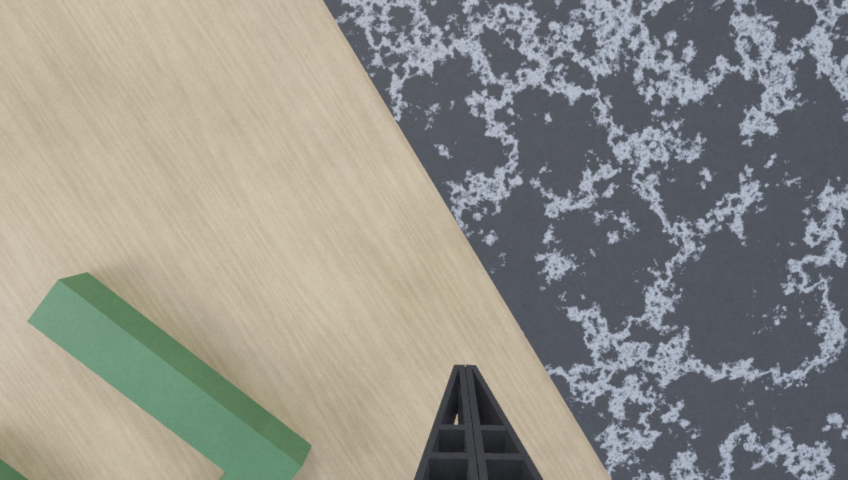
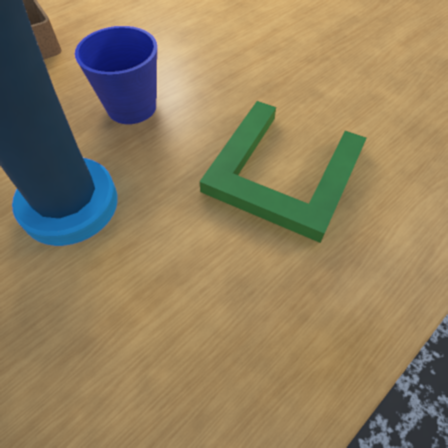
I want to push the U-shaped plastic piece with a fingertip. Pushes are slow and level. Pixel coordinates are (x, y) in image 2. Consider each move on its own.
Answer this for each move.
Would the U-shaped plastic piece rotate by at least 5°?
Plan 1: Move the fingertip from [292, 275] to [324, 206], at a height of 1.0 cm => Yes.
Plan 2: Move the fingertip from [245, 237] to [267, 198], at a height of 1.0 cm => No.
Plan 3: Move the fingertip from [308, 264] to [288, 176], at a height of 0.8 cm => Yes.
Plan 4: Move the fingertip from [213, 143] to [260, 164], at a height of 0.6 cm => No.
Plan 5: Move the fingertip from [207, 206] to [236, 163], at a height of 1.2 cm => Yes.
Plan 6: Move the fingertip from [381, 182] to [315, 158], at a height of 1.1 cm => Yes.
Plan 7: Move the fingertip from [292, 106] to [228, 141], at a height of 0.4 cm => Yes.
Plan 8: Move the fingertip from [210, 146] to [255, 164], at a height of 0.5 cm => No.
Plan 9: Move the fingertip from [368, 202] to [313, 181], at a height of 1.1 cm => No.
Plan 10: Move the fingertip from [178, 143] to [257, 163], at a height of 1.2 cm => No.
